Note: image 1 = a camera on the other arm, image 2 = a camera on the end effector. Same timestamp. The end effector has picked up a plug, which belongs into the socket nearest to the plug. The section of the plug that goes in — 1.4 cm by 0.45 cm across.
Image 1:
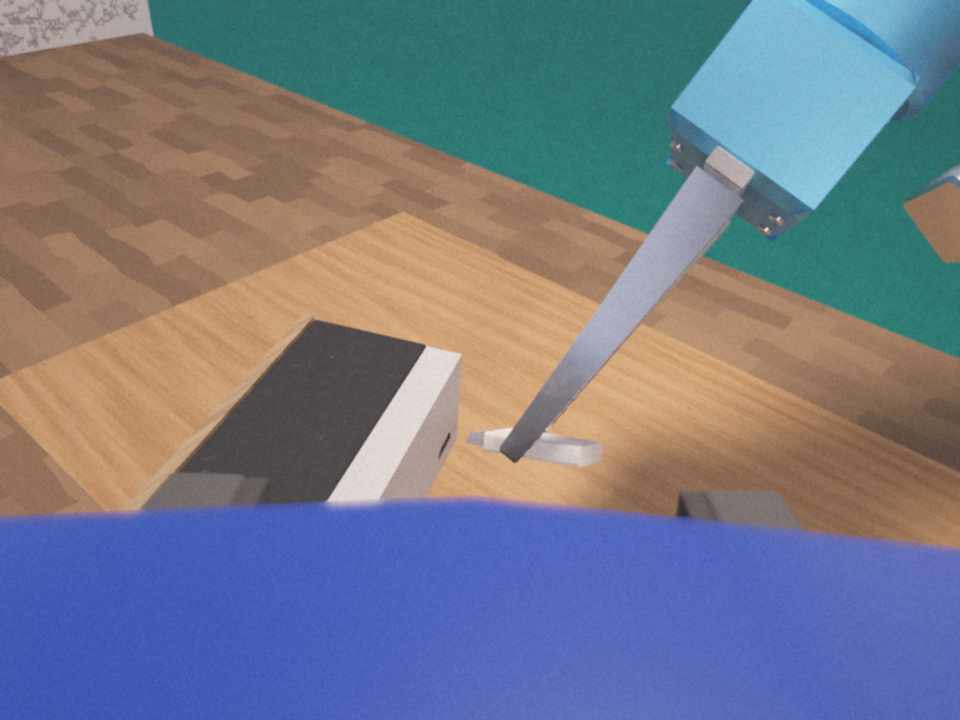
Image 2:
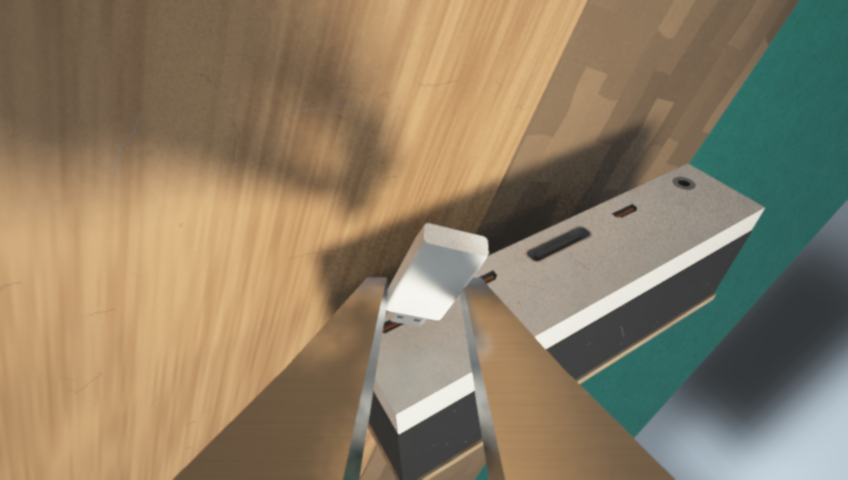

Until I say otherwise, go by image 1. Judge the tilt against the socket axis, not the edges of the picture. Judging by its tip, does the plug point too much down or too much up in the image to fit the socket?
down
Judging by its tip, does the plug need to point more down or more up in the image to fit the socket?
up
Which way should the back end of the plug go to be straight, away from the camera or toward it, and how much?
Away from the camera, 21 degrees.
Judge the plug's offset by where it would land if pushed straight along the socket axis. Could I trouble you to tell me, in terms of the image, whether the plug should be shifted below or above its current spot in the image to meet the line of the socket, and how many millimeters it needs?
Below, 6.4 mm
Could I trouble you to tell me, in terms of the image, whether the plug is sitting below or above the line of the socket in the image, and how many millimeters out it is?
Above, 6.4 mm
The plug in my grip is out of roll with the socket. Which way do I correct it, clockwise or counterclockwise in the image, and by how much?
Counterclockwise, by 31°.
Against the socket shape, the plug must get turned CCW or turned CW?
CCW
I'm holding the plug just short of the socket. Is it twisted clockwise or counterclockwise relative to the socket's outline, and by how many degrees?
Clockwise, 31 degrees.
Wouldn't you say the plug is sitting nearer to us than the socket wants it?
Yes
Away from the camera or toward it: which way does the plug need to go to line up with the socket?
away
